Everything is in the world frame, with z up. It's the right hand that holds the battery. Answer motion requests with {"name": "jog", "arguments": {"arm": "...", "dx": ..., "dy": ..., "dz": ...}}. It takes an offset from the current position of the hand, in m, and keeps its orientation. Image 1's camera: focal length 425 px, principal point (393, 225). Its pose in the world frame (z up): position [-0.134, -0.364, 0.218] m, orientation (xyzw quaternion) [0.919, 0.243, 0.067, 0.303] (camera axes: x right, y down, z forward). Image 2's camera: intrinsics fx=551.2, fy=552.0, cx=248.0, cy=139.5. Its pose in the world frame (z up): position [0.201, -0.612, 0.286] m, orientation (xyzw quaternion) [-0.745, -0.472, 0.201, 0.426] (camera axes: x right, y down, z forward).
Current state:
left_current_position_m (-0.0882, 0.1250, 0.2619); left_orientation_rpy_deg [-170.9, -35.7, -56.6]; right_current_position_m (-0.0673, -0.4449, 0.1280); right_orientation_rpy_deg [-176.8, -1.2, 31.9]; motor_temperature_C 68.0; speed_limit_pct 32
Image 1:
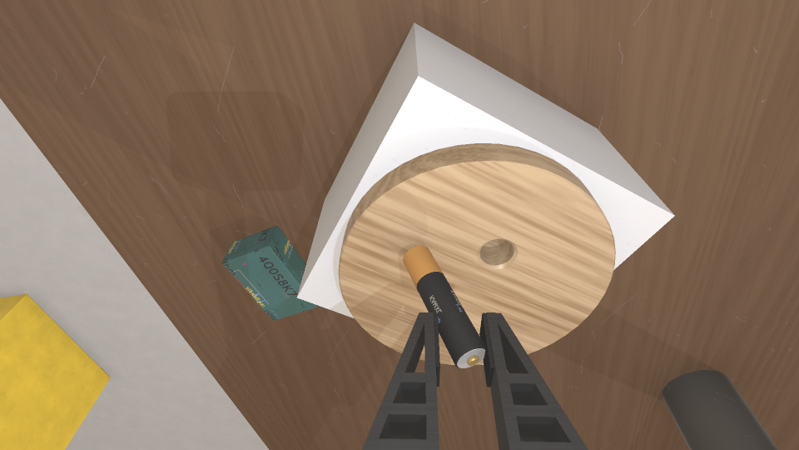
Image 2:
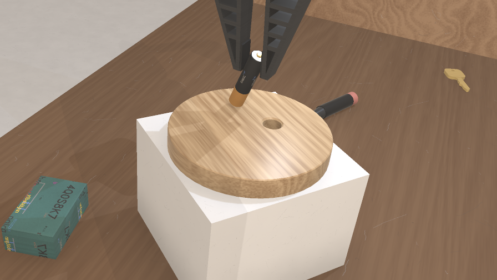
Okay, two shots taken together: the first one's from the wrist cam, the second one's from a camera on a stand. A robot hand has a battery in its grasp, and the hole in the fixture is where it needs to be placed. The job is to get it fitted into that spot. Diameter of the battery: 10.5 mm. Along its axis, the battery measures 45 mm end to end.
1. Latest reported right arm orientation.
[-176.8, -1.2, 31.9]
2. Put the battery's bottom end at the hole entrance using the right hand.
{"name": "jog", "arguments": {"arm": "right", "dx": 0.0275, "dy": 0.0132, "dz": -0.0036}}
